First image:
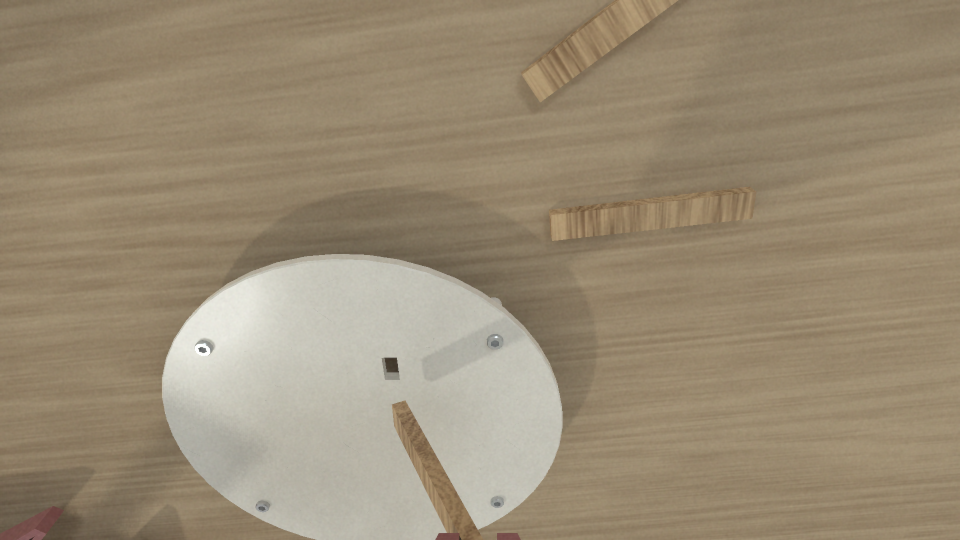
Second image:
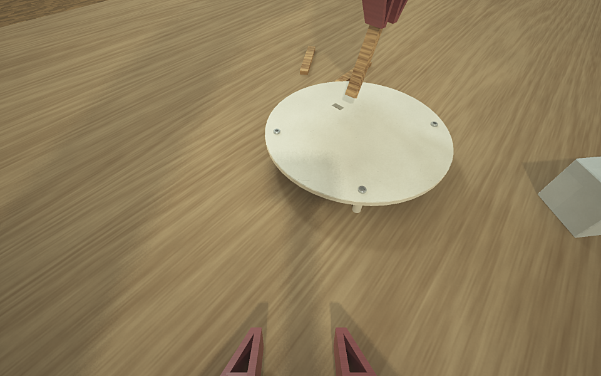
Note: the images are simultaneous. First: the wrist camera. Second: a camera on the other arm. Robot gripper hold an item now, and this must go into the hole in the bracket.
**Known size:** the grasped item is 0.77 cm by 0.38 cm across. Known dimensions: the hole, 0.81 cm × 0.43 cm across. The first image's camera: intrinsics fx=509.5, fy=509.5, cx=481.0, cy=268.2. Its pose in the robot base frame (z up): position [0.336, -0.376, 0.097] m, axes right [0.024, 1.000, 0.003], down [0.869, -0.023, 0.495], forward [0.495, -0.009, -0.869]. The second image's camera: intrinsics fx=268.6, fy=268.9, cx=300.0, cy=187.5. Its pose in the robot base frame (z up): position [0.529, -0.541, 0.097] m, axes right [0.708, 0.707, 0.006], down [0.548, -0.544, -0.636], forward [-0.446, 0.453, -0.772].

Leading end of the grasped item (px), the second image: (350, 96)
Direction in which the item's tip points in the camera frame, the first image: [-0.45, -0.38, 0.81]
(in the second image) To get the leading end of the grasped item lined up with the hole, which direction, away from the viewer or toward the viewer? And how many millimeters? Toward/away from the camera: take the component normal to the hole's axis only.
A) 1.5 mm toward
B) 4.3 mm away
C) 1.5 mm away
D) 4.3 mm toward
C
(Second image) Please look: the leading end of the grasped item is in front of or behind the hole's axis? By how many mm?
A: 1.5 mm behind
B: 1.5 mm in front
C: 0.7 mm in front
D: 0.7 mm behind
B
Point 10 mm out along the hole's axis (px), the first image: (385, 394)
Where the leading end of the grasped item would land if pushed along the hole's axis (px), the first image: (404, 388)
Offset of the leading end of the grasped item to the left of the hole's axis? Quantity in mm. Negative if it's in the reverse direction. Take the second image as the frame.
-7.7
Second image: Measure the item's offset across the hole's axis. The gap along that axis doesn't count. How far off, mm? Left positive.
-7.7 mm
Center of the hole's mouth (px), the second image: (337, 106)
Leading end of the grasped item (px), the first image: (399, 413)
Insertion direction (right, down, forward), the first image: [0.00, -0.49, 0.87]
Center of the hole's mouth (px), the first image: (390, 368)
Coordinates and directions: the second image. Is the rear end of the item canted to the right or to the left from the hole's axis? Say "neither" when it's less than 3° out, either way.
Right
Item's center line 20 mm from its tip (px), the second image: (362, 65)
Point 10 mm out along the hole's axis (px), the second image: (339, 93)
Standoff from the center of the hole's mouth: 9.9 mm
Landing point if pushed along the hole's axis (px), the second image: (348, 109)
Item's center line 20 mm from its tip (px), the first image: (426, 464)
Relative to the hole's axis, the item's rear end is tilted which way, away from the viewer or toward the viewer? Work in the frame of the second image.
Away
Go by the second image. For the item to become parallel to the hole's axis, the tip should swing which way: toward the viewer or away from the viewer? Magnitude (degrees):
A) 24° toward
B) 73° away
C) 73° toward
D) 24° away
D
